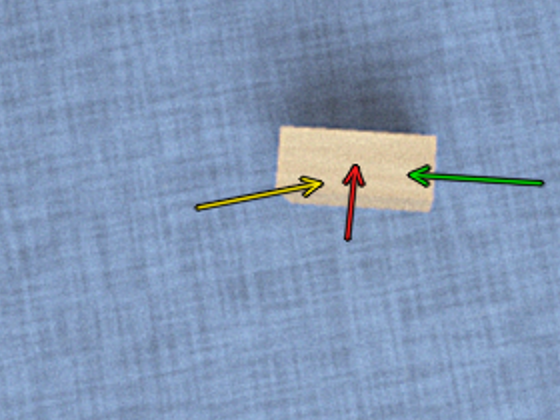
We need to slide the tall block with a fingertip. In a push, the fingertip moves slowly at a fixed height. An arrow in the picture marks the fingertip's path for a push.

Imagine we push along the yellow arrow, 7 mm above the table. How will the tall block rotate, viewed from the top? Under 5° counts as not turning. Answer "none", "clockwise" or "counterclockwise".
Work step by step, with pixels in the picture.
The push goes from (197, 207) to (319, 183).
In the picture, it goes mostly right.
The center of mass is at (359, 171). Projected to the push's height, it's at (361, 178).
The push's line passes through the center of mass.
Pushing right, through the center of mass, slides it with almost no turn.
Answer: none
